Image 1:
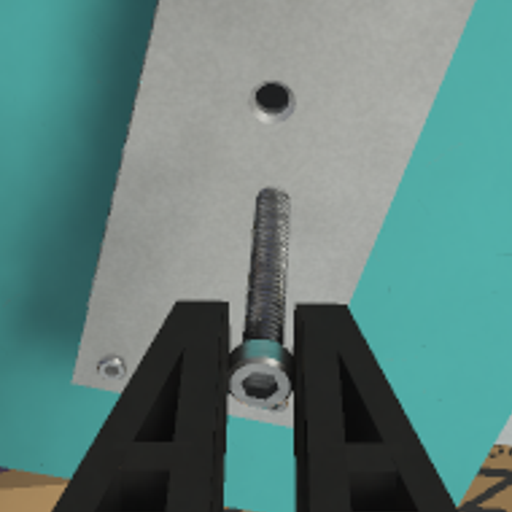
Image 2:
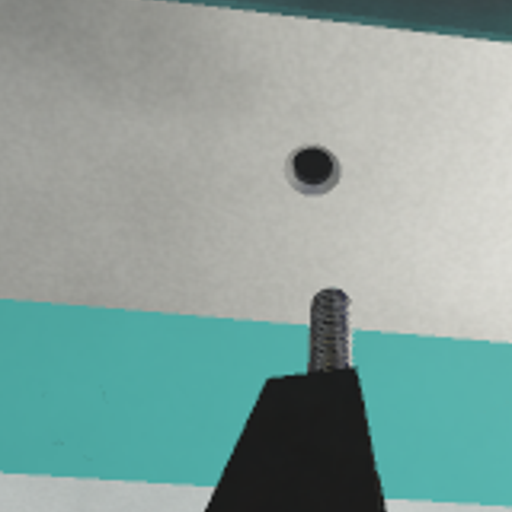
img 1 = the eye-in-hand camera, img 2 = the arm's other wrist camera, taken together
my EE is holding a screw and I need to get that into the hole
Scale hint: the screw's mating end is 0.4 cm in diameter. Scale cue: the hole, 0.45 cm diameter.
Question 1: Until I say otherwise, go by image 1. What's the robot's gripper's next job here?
Swing the screw's back end 2 deg right, pivoting on its tip. Move the screw 2.3 mm to the far side. Then slide it straight in.
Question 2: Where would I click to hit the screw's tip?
(273, 200)
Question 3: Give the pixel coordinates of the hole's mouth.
(272, 102)
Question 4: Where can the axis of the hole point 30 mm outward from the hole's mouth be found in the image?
(271, 230)
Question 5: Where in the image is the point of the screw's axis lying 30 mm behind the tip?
(260, 378)
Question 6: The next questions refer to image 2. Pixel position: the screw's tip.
(331, 304)
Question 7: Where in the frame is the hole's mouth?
(312, 170)
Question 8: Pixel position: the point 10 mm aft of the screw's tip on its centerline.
(330, 362)
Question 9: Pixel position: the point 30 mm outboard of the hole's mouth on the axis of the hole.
(306, 321)
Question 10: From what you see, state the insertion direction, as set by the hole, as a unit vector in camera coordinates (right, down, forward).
[-0.07, -0.66, 0.75]
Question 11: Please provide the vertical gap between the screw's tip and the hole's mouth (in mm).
27.5 mm
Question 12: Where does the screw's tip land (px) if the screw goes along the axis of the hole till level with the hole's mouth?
(333, 168)
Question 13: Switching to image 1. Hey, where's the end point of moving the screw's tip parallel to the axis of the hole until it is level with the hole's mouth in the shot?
(273, 86)
